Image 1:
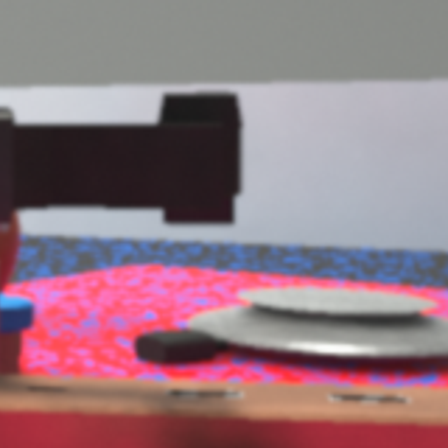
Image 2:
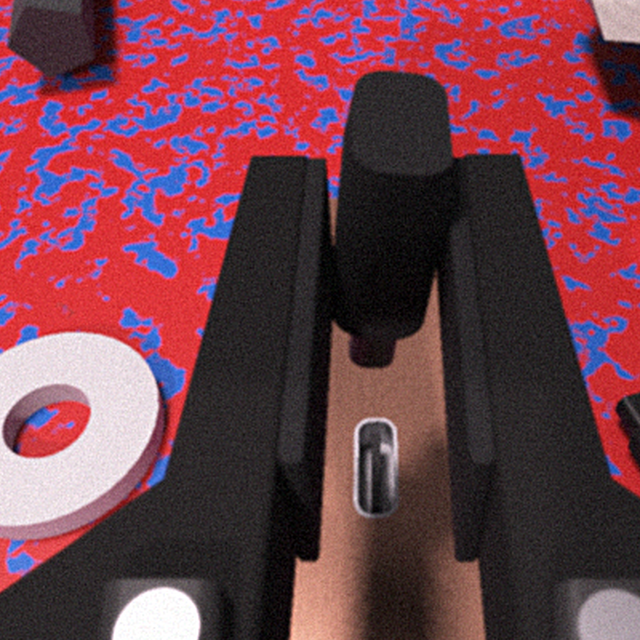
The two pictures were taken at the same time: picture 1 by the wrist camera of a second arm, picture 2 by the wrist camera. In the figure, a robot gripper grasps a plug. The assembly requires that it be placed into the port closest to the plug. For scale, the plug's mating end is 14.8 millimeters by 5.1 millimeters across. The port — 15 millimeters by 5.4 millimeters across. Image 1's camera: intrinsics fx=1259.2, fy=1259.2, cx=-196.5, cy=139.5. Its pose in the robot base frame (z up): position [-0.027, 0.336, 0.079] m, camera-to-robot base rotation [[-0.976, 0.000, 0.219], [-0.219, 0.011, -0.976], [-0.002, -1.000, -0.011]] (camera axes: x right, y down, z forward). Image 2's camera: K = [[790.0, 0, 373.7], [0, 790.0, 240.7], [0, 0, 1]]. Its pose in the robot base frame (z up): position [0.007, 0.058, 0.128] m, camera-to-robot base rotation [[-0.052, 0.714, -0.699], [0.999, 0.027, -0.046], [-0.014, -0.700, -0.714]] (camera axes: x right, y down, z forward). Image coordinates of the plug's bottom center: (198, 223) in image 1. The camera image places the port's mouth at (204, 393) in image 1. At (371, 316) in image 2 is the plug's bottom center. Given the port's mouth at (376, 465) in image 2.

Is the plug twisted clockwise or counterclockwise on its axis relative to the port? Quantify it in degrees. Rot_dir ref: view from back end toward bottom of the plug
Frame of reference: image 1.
1 degree clockwise
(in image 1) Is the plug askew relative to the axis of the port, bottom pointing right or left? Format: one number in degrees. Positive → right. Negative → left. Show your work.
Bottom at (198, 223)
20 mm back along its center line: (199, 130)
If it were straight, that would be at (198, 130)
The difference has a component of 1.0 px right
At about 4.91 px/mm, that's 1.0 / 4.91 = 0.2 mm
Its back end leans asin(0.2 / 20) = 1° that way, so its bottom points left
Final answer: -1
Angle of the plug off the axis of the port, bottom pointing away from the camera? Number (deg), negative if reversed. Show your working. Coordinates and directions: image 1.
If it were straight, the plug would be seen about 86° from end-on
It's seen about 79° from end-on
Its back end leans 86 - 79 = 7° closer to the camera, so its bottom points farther from the camera
Final answer: +7
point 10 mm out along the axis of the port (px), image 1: (204, 346)
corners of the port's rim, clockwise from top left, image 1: (166, 389), (238, 391), (243, 397), (169, 394)
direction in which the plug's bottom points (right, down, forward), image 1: [0.03, 0.99, 0.12]
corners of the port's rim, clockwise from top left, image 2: (358, 421), (393, 421), (395, 514), (357, 514)
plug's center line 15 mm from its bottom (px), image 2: (386, 222)
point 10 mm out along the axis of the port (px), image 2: (375, 430)
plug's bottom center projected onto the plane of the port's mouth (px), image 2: (375, 473)
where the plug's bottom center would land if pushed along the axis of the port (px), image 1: (198, 393)
